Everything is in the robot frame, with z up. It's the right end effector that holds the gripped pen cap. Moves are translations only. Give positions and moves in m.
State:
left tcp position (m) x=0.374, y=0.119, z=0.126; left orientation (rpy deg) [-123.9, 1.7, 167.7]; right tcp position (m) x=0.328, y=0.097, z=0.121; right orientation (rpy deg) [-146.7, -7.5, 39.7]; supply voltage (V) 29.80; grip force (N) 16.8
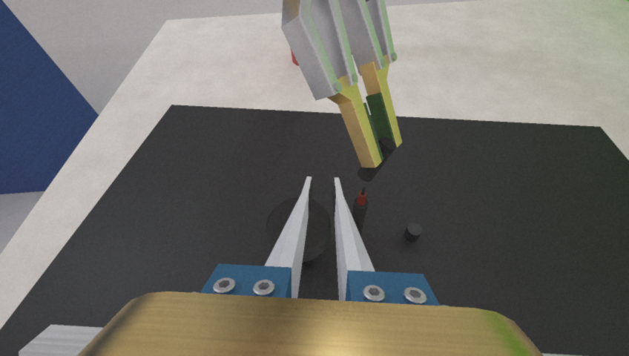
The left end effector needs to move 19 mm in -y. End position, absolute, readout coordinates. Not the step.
x=0.374, y=0.100, z=0.126
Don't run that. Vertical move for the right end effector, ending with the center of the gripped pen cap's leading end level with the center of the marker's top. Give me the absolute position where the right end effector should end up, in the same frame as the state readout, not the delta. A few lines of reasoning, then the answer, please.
Now at x=0.328, y=0.097, z=0.121
Move by x=0.000, y=0.000, z=-0.014
x: 0.328 + 0.000 = 0.328
y: 0.097 + 0.000 = 0.097
z: 0.121 - 0.014 = 0.107
Answer: x=0.328, y=0.097, z=0.107
